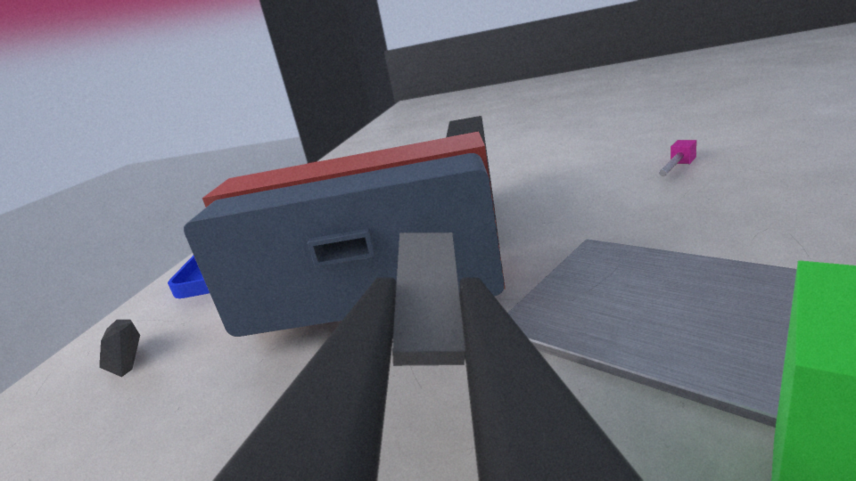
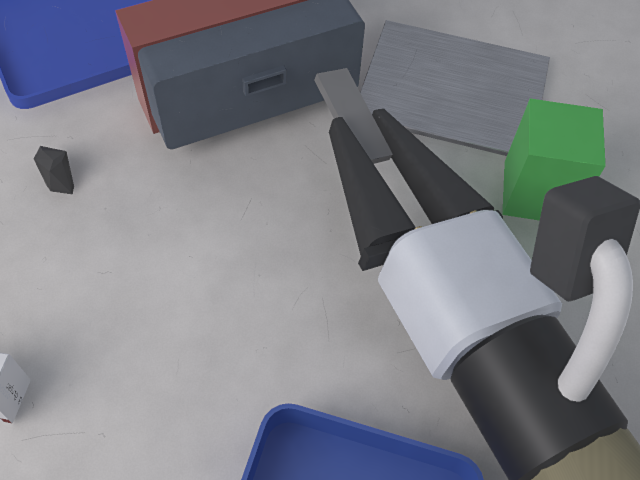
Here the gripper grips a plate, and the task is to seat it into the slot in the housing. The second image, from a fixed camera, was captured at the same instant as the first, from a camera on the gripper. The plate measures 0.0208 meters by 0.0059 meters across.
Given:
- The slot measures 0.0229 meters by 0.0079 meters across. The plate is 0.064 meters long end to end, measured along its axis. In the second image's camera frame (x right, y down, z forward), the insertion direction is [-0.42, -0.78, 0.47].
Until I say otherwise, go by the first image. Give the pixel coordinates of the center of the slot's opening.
[341, 249]
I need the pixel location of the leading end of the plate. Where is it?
[425, 238]
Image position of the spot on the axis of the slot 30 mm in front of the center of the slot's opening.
[327, 283]
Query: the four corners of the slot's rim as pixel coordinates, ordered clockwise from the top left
[313, 246], [365, 237], [369, 253], [318, 262]
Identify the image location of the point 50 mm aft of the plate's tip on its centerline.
[428, 324]
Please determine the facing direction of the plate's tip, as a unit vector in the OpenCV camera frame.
[-0.02, -0.54, 0.84]
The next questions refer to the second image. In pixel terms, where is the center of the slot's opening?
[266, 83]
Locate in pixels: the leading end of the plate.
[330, 73]
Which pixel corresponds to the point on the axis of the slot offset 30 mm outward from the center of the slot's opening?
[285, 118]
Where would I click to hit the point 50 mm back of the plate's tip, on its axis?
[365, 141]
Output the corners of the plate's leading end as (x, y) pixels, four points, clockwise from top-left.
[316, 73], [346, 67], [344, 74], [314, 79]
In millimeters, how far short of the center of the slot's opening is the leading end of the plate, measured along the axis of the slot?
11 mm
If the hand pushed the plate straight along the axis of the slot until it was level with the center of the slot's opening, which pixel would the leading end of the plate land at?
[323, 62]
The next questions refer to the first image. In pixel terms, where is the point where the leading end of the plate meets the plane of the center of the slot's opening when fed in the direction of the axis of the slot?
[426, 228]
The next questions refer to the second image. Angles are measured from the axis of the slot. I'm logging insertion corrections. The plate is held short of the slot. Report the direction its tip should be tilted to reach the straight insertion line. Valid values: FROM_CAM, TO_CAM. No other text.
FROM_CAM
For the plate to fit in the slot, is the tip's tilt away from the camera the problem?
No
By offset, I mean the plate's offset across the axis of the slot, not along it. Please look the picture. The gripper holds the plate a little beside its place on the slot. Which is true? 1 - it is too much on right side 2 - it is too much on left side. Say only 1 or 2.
1
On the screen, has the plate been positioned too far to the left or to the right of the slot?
It has been positioned too far to the right.
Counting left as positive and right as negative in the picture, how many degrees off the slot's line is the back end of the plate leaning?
4°
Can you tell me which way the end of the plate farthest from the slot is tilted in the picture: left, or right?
Left
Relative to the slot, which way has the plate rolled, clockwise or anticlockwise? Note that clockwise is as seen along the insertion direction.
clockwise
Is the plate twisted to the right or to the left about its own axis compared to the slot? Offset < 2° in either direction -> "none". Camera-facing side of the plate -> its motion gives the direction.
right
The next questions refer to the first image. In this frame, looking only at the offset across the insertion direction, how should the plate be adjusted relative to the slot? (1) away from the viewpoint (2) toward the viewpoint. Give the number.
1
